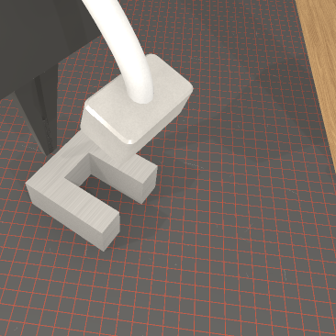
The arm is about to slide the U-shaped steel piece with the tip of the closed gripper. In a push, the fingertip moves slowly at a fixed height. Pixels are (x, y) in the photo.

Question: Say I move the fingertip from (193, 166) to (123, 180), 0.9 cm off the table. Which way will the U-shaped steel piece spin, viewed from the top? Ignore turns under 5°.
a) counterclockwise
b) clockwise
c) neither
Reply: b
